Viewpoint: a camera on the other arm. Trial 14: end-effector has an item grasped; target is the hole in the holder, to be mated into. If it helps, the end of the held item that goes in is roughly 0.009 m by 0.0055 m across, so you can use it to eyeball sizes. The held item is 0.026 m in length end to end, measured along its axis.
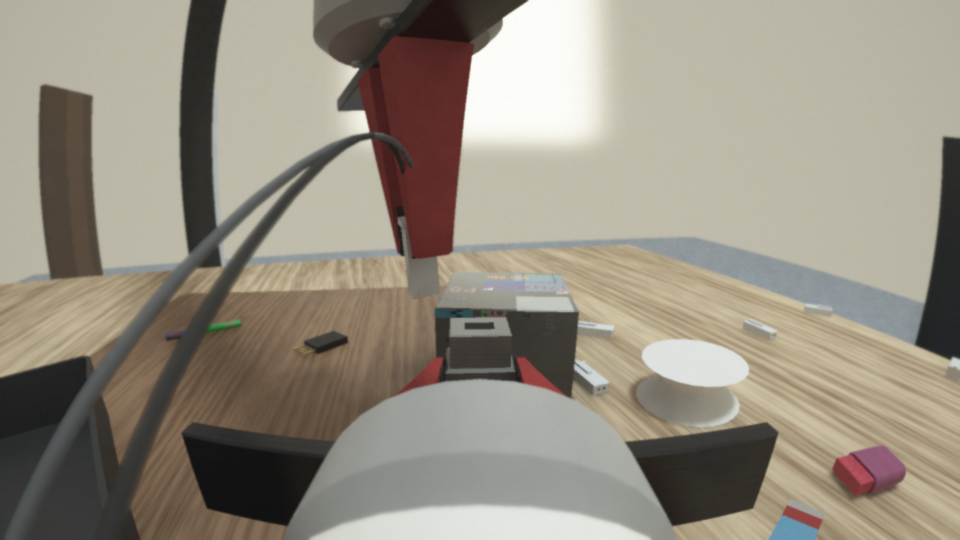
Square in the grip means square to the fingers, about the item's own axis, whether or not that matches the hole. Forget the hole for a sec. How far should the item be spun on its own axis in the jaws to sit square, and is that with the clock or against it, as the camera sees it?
8 degrees against the clock
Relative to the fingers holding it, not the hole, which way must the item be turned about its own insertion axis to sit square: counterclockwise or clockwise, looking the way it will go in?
Counterclockwise
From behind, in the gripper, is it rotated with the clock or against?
with
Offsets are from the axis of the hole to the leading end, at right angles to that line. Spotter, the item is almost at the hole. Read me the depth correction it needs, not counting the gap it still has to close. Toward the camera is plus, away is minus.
+5 mm
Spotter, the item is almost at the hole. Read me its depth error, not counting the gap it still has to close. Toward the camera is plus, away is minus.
-5 mm
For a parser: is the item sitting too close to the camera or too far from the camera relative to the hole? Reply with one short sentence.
It is too far from the camera.
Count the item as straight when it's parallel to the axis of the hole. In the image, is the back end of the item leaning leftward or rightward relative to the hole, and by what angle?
Leftward, 3°
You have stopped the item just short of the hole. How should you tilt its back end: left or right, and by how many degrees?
Right, 3°
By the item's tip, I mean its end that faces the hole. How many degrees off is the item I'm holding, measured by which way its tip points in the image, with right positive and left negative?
3°
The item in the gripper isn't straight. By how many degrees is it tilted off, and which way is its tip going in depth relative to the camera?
11°, tip away from the camera
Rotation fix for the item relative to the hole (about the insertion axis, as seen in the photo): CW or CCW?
CW
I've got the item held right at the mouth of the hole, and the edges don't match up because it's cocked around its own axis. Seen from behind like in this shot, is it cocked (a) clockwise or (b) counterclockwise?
b
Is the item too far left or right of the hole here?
left
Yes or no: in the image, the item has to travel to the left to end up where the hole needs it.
No
